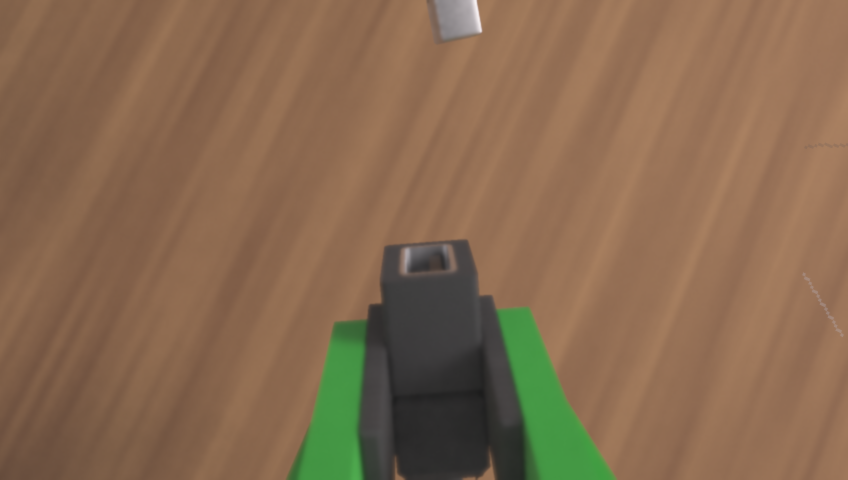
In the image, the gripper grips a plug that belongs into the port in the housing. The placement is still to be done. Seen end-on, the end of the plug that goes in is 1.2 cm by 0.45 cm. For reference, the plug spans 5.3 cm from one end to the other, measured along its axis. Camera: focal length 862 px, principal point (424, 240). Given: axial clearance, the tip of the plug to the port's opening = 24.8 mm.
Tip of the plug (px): (457, 39)
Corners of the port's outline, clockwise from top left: (405, 248), (447, 245), (451, 270), (404, 274)
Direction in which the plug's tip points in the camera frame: [0.19, 0.96, 0.20]
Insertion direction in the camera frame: [0.08, 0.97, 0.22]
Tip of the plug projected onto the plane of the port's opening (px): (471, 248)

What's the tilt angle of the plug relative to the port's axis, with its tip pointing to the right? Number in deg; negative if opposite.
+7

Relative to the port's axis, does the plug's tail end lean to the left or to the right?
Left

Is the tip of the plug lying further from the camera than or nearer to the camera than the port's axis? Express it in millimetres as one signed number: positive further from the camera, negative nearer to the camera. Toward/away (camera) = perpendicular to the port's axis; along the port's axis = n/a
+3.6

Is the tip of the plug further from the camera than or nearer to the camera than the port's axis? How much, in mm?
Further, 3.6 mm

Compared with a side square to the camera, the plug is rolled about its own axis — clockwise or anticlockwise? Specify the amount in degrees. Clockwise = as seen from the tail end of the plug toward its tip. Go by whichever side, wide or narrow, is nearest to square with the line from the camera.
Anticlockwise, 6°
